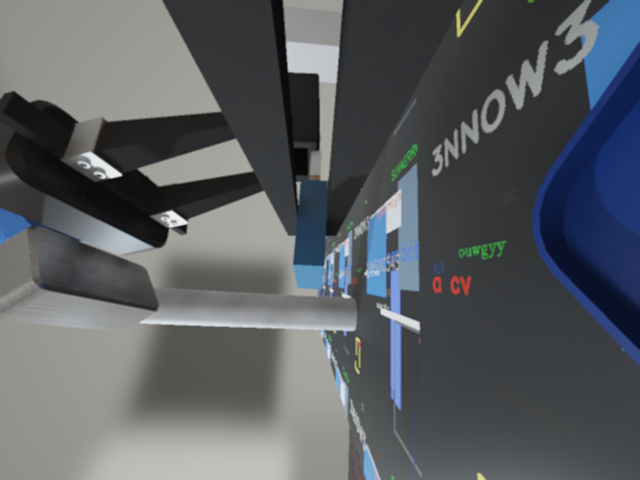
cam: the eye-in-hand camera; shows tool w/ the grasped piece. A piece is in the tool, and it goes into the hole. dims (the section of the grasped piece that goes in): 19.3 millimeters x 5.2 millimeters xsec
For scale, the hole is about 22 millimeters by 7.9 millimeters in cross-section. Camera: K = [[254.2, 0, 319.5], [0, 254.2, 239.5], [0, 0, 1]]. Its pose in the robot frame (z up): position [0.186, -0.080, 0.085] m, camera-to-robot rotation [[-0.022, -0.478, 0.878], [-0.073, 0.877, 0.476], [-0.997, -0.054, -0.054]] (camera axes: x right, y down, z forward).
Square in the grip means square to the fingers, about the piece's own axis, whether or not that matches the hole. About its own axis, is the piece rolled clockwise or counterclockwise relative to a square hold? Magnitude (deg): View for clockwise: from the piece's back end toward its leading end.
0 degrees

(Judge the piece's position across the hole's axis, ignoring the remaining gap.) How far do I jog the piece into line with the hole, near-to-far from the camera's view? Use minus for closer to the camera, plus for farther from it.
+4 mm

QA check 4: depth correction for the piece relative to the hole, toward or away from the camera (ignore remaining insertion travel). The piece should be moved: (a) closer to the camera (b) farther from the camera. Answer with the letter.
b

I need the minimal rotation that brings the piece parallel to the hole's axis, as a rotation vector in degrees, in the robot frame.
[-2, -2, 0]

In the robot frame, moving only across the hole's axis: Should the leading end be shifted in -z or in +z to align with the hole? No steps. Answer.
+z

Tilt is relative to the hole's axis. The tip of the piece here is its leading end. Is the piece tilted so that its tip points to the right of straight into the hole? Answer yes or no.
yes

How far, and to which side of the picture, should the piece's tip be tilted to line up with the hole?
3° to the left

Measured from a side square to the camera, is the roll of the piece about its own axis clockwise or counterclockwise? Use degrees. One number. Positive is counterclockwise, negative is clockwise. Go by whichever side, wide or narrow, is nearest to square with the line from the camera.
2

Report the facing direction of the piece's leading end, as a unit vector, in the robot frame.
[0.81, -0.58, -0.02]

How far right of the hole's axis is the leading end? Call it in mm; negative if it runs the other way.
8

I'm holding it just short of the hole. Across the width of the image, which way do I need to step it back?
To the left.

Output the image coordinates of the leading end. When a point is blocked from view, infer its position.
(316, 163)

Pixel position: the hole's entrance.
(300, 162)

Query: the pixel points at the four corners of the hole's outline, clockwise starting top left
(292, 147), (307, 147), (307, 175), (294, 175)

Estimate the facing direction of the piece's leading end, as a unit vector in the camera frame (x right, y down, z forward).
[0.04, -0.90, 0.43]

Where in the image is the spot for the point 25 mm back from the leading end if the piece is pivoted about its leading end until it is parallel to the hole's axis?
(316, 202)

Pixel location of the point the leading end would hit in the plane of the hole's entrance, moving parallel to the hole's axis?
(316, 158)

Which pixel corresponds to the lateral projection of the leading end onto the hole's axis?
(300, 168)
